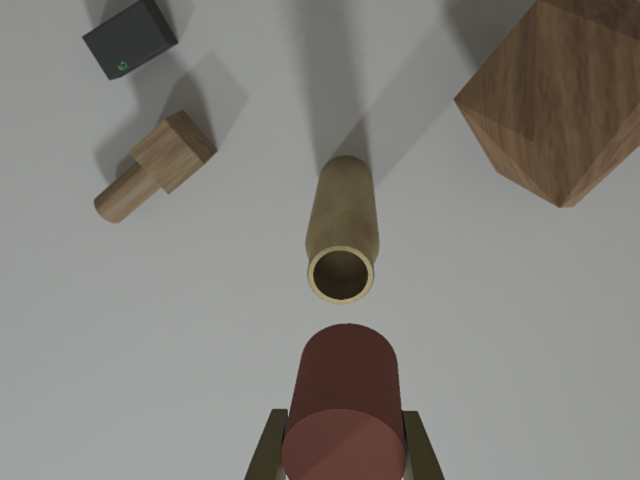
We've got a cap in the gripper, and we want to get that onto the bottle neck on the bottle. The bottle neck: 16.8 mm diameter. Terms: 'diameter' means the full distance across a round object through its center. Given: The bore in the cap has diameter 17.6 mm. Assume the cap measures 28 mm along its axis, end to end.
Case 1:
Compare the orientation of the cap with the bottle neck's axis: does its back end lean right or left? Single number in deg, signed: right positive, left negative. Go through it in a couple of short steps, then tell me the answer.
Leading end at (348,365)
20 mm back along its center line: (344,427)
If it were straight, that would be at (347,430)
The difference has a component of 2.8 px left
At about 5.44 px/mm, that's 2.8 / 5.44 = 0.5 mm
Its back end leans asin(0.5 / 20) = 1° that way, so its leading end points right
=> -1
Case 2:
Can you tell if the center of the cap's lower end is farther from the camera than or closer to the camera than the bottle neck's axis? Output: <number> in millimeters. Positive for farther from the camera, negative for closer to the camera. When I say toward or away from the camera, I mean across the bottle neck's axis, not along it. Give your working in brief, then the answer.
Leading end at (348,365), bottle neck at (340,275)
Gap along the axis ≈ 21.8 mm
Pushed straight on, it lands at (349,313)
Its miss has a component of 37.9 px farther from the camera
Scale that way ≈ 3.49 px/mm
Offset = 37.9 / 3.49 = 10.9 mm
=> +10.9
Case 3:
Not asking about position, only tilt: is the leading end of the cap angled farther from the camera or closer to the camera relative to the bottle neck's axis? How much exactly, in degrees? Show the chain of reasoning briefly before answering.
Leading end at (348,365)
20 mm back along its center line: (344,427)
If it were straight, that would be at (347,430)
The difference has a component of 2.7 px closer to the camera
At about 4.26 px/mm, that's 2.7 / 4.26 = 0.6 mm
Its back end leans asin(0.6 / 20) = 2° that way, so its leading end points farther from the camera
=> Farther, 2°
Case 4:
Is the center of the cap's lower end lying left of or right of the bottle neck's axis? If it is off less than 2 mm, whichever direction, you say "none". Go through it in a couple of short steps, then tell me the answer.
Leading end at (348,365), bottle neck at (340,275)
Gap along the axis ≈ 21.8 mm
Pushed straight on, it lands at (349,313)
Its miss has a component of 10.5 px right
Scale that way ≈ 3.96 px/mm
Offset = 10.5 / 3.96 = 2.7 mm
=> Right
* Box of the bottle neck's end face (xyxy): [307, 244, 374, 305]
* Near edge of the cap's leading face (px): (350,322)
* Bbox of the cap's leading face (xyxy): [301, 322, 397, 405]
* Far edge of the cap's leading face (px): (347,404)
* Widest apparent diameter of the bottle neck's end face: 67 px
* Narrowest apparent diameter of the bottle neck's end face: 60 px
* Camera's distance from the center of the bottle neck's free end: 13.3 cm
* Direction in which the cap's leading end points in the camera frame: [0.09, -0.36, 0.93]
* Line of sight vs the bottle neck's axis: 27°
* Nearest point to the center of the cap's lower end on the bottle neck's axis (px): (337,321)
